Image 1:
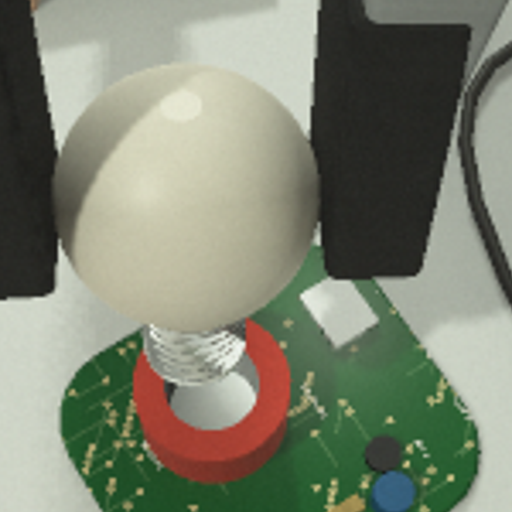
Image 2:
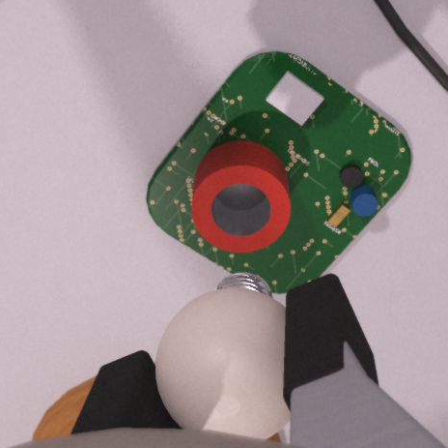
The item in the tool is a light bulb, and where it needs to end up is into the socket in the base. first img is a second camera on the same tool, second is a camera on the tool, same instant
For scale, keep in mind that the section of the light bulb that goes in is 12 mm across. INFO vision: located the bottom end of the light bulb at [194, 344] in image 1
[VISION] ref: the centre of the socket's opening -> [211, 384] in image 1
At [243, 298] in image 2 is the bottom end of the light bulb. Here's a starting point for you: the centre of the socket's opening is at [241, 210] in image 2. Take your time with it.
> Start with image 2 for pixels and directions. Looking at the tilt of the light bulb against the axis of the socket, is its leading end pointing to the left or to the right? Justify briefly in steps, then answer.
Leading end at [243, 298]
30 mm back along its center line: [232, 374]
If it were straight, that would be at [243, 403]
The difference has a component of 11.3 px to the left
At about 6.13 px/mm, that's 11.3 / 6.13 = 1.8 mm
Its rear end leans asin(1.8 / 30) = 3° that way, so its leading end points to the right
Answer: Right

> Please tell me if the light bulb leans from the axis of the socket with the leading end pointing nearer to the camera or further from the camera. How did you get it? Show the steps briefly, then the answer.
If it were straight, the light bulb would be seen about 35° from end-on
It's seen about 24° from end-on
Its rear end leans 35 - 24 = 11° nearer to the camera, so its leading end points further from the camera
Answer: Further

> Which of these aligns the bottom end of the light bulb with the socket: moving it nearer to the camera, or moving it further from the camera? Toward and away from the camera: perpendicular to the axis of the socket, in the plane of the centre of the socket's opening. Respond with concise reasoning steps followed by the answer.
Image 2: leading end at [243, 298], socket at [241, 210]
Image 1: leading end at [194, 344], socket at [211, 384]
Let g be the gap along the axis, d the offset away from image 2's camera, and s the offset to the right in image 2
s ≈ 0.5 mm
In image 2 it looks 17.3 mm out along the axis: 0.48 g + 0.88 d = 17.3
In image 1 it looks 4.7 mm out along the axis: 0.31 g - 0.85 d - 0.42 s = 4.7
Solving: g = 27.9 mm, d = 4.4 mm
Answer: Nearer

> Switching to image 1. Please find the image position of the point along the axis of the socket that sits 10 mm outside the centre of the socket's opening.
[209, 360]

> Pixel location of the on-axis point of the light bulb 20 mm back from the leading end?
[188, 240]

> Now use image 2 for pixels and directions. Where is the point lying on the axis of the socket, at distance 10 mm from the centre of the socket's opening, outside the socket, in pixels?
[241, 232]

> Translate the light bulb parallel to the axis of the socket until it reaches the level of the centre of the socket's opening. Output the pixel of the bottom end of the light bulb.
[243, 227]

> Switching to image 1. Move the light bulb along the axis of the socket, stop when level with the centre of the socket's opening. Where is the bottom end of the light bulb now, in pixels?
[203, 414]

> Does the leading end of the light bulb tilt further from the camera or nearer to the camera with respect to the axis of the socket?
Nearer

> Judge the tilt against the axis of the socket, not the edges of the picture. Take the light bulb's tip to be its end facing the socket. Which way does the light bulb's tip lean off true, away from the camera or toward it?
Toward
